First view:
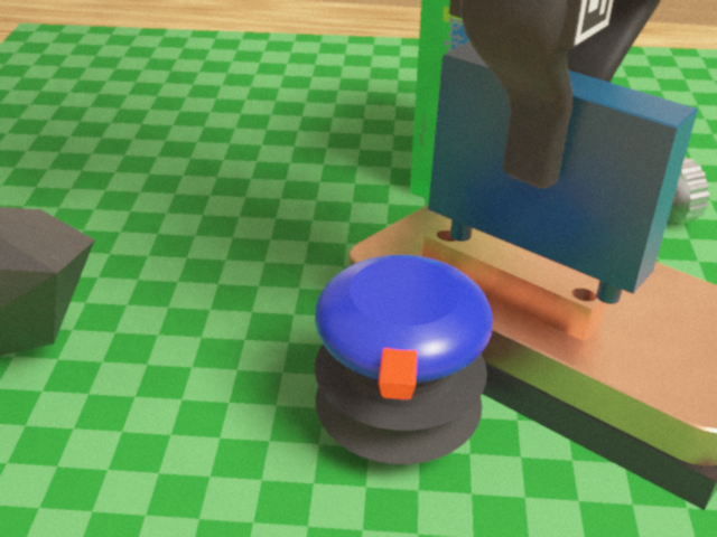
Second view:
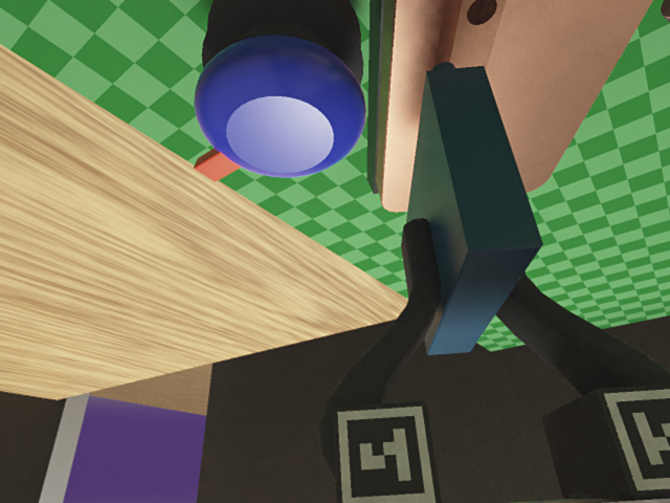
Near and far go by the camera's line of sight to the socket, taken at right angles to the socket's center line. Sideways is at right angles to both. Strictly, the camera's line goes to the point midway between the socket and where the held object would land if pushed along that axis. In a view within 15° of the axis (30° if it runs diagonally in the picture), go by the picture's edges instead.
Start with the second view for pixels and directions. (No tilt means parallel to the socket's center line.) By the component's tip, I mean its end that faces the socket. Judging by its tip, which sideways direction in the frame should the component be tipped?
Left
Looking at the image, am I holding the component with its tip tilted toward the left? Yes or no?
No
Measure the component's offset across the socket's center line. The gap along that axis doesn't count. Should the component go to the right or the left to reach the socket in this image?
The right
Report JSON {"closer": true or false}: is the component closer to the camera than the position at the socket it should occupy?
{"closer": false}
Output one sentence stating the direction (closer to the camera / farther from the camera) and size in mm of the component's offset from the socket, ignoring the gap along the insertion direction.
The component is 4.9 mm farther from the camera.
